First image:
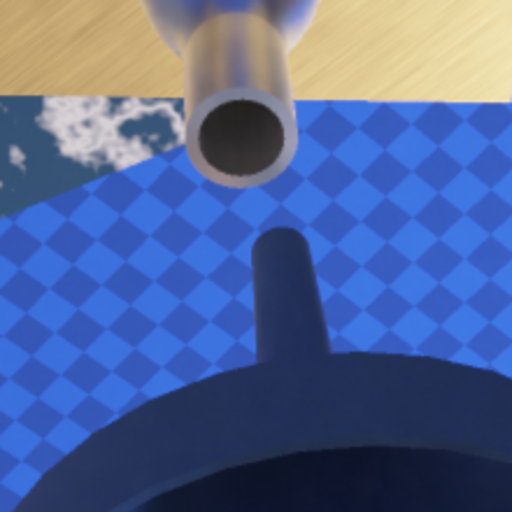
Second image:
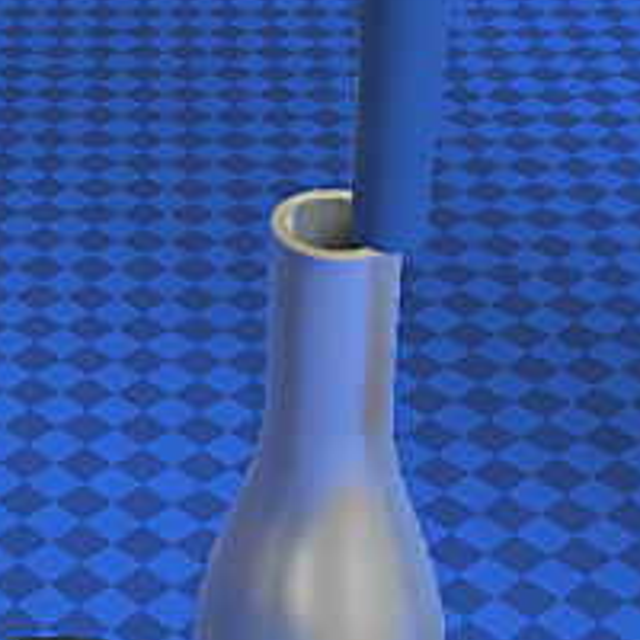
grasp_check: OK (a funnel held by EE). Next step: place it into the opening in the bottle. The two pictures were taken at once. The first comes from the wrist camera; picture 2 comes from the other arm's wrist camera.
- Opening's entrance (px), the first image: (241, 138)
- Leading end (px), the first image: (280, 252)
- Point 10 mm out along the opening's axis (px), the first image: (244, 180)
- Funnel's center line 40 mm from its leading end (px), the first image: (310, 471)
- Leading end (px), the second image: (388, 234)
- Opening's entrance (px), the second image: (336, 224)
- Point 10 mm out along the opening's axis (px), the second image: (340, 137)
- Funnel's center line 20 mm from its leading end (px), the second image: (402, 43)
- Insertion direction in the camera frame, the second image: [0.05, 0.90, 0.44]
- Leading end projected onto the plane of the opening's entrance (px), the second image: (384, 291)
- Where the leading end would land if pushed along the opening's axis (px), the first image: (277, 224)
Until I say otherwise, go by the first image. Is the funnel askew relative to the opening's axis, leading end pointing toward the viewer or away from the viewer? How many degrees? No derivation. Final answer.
Away, 0.7°
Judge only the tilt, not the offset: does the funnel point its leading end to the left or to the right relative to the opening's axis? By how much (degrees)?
Left, 0.9°
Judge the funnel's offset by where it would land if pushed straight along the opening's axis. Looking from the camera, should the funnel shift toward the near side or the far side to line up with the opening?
Near side
